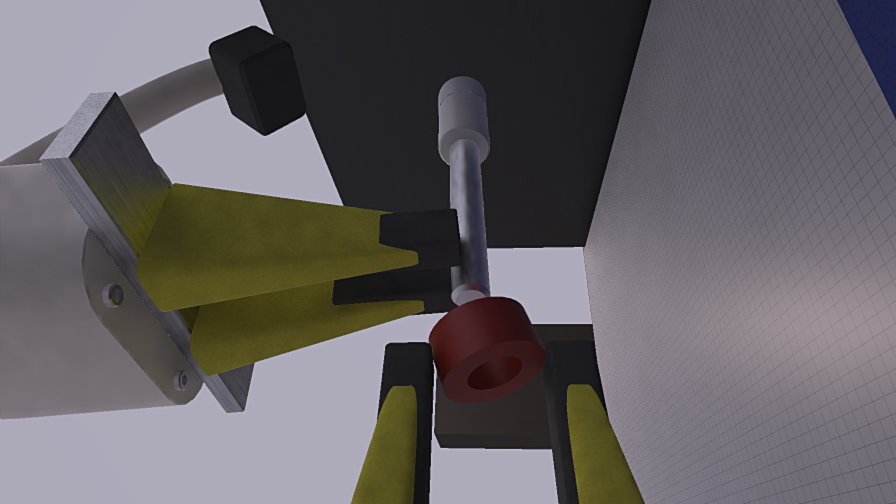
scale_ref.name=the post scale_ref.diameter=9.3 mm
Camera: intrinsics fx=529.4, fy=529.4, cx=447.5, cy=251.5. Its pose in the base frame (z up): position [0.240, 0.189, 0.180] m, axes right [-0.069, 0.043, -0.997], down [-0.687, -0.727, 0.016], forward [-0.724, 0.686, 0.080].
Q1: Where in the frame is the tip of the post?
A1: (471, 299)
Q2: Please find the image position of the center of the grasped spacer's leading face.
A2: (477, 329)
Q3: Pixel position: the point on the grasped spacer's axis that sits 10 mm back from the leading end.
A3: (492, 367)
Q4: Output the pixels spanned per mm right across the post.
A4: 4.2
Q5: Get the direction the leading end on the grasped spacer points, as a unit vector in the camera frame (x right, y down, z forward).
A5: [-0.28, -0.70, 0.65]
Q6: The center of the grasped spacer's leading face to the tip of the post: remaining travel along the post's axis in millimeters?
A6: 10.5 mm
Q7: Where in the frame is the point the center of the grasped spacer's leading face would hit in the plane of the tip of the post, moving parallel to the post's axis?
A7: (475, 291)
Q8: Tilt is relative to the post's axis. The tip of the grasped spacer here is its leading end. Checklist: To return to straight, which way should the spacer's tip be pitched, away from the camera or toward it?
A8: The tip should be pitched 2° away from the camera.
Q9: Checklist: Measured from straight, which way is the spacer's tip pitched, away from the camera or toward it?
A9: The tip is pitched 2° toward the camera.
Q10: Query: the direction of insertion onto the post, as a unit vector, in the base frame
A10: [0.00, 1.00, 0.05]
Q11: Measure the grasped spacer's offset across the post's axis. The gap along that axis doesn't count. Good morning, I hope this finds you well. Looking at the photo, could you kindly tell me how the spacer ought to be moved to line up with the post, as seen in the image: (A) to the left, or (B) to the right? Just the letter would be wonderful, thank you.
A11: A
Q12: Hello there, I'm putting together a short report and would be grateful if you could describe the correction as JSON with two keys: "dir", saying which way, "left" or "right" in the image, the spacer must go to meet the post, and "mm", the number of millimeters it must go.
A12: {"dir": "left", "mm": 1.1}
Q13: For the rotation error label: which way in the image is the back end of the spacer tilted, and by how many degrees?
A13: Right, 16°
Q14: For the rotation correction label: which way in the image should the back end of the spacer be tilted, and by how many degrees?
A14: Left, 16°
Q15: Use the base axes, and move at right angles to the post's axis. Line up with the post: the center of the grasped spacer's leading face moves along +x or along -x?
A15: -x
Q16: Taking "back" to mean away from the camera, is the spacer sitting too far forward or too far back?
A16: too far forward
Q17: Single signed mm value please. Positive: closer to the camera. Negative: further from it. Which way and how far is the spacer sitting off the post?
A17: 2.9
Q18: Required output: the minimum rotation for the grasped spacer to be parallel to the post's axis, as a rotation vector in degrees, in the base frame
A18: [-16, 0, 2]
